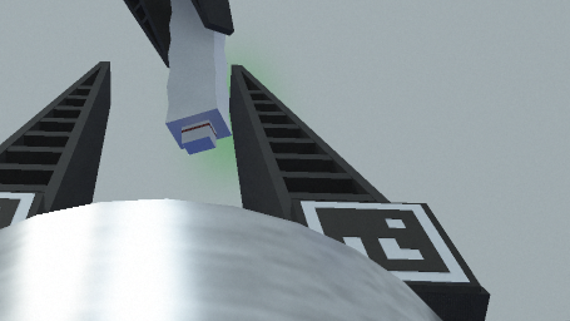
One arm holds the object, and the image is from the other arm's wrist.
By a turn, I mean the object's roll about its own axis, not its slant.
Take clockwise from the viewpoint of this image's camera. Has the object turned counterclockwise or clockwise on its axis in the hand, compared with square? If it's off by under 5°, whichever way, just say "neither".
Clockwise
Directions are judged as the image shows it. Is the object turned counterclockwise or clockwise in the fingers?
Clockwise
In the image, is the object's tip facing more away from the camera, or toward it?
Toward
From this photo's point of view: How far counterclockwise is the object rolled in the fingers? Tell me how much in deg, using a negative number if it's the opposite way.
-31
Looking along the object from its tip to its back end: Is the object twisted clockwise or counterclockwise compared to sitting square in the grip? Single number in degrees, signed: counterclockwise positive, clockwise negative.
-31
